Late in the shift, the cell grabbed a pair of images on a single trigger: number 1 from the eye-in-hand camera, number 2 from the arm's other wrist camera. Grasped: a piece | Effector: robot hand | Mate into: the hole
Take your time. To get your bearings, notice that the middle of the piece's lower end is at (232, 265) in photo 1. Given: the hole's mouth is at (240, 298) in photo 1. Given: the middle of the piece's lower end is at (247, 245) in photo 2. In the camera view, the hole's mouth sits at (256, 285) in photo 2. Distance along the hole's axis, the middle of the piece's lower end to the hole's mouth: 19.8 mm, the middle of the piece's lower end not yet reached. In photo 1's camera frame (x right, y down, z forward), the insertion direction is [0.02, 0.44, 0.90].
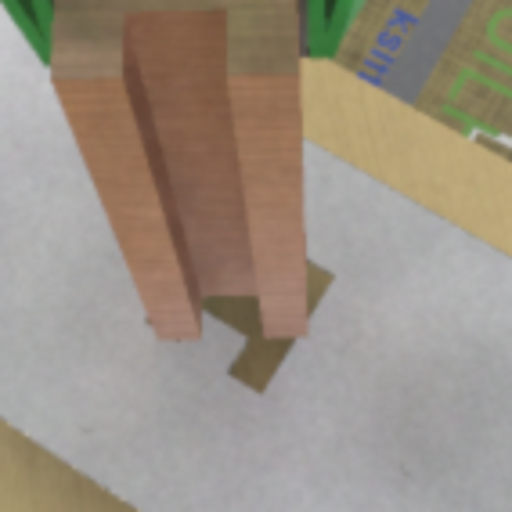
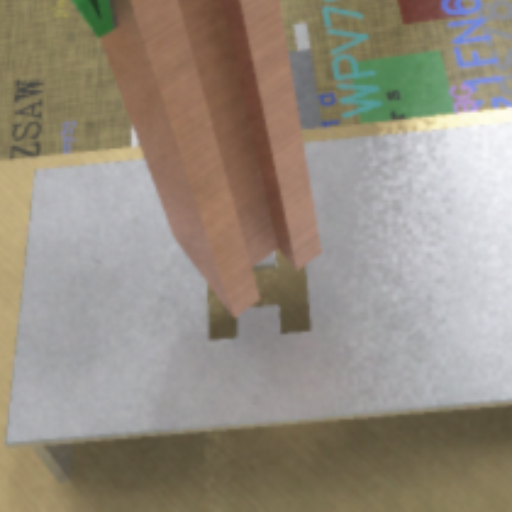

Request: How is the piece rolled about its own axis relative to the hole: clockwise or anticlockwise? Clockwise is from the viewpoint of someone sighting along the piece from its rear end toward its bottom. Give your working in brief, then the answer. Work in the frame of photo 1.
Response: Across its bottom, its midline runs from (159, 267) to (306, 263)
Matched to the hole, that would run from (171, 227) to (295, 303)
So it's rolled about 33° anticlockwise
Final answer: anticlockwise
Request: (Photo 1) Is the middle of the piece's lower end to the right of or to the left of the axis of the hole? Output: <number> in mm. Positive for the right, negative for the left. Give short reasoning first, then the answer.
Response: Bottom at (232, 265), hole at (240, 298)
Gap along the axis ≈ 19.8 mm
Pushed straight in, it lands at (239, 297)
Its miss has a component of 0.6 px to the left
Scale that way ≈ 5.92 px/mm
Offset = 0.6 / 5.92 = 0.1 mm
Final answer: -0.1
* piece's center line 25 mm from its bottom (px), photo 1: (223, 218)
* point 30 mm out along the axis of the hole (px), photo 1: (229, 247)
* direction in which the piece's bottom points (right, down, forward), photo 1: [0.01, 0.43, 0.90]
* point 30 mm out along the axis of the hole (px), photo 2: (240, 223)
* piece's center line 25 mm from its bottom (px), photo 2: (231, 186)
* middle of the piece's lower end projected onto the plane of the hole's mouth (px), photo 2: (257, 285)
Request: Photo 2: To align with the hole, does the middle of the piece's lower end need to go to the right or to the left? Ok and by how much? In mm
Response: 0.1 mm left
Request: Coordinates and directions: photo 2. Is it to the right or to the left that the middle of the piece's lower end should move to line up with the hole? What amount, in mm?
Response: 0.1 mm left
